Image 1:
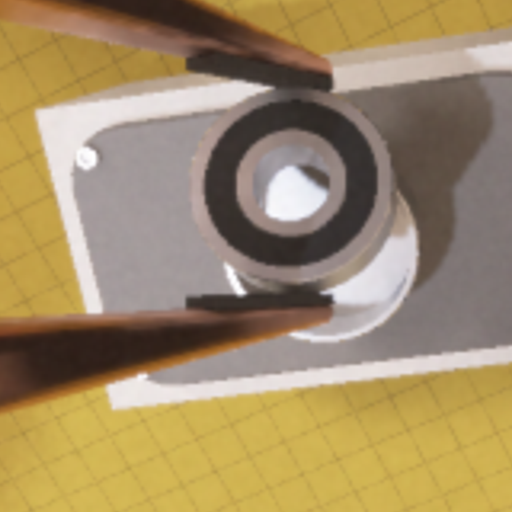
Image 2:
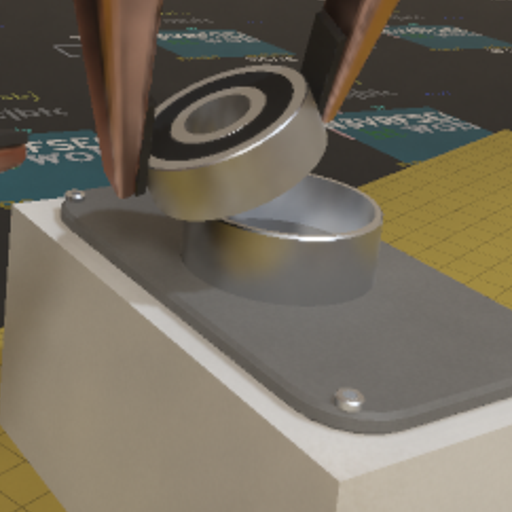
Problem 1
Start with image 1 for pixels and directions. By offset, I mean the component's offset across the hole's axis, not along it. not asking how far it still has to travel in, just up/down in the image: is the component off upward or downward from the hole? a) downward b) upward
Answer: b

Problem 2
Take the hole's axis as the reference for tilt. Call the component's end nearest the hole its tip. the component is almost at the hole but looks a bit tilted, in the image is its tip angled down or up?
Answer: its tip is angled down.

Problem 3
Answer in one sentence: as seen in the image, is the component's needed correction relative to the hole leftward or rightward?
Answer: Its needed correction is rightward.
